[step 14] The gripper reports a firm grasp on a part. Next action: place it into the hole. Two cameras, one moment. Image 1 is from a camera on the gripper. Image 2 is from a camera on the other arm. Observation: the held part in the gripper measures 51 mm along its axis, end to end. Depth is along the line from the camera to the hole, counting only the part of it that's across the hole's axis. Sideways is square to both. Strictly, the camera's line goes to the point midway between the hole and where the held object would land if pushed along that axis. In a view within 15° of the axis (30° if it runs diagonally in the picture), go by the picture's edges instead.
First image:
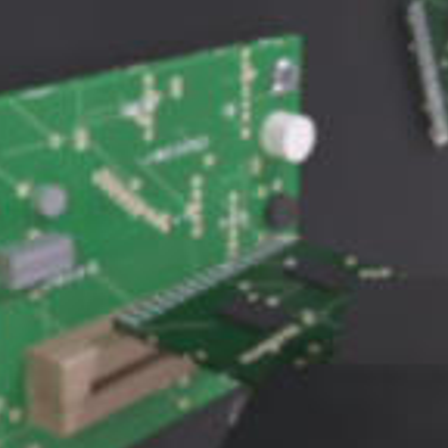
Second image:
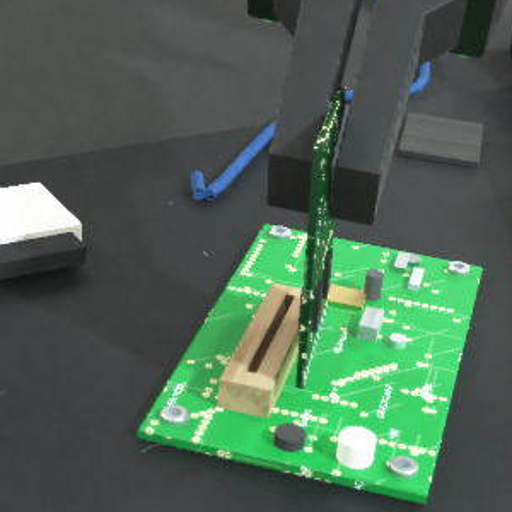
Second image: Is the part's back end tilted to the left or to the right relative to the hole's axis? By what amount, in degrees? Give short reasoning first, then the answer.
Tip at (312, 347)
50 mm back along its center line: (330, 118)
If it were straight, that would be at (341, 120)
The difference has a component of 11.1 px to the left
At about 5.32 px/mm, that's 11.1 / 5.32 = 2.1 mm
Its back end leans asin(2.1 / 50) = 2° that way, so its tip points to the right
Answer: Left, 2°

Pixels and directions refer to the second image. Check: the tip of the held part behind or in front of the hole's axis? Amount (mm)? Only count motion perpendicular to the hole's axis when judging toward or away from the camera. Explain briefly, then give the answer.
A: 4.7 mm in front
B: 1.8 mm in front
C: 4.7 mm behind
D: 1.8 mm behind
The second image: tip at (312, 347), hole at (271, 331)
The first image: tip at (201, 276), hole at (184, 343)
Let g be the gap along the axis, d the offset away from the second image's camera, and s the offset to the right in the second image
s ≈ 8.7 mm
In the second image it looks -2.2 mm out along the axis: 0.86 g + 0.51 d - 0.01 s = -2.2
In the first image it looks -1.5 mm out along the axis: 0.78 g - 0.45 d - 0.44 s = -1.5
Solving: g = 0.3 mm, d = -4.7 mm
Answer: A

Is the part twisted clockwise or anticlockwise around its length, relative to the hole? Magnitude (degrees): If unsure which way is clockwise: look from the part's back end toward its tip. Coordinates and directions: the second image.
Anticlockwise, 4°
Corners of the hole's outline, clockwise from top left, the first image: (90, 382), (263, 298), (262, 310), (90, 396)
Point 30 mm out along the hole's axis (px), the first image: (353, 405)
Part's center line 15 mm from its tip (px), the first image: (282, 307)
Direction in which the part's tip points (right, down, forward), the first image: [-0.87, -0.23, 0.44]
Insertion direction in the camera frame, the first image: [-0.87, -0.19, 0.45]
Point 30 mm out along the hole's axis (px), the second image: (286, 202)
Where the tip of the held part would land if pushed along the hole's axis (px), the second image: (312, 348)
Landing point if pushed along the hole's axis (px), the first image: (199, 275)
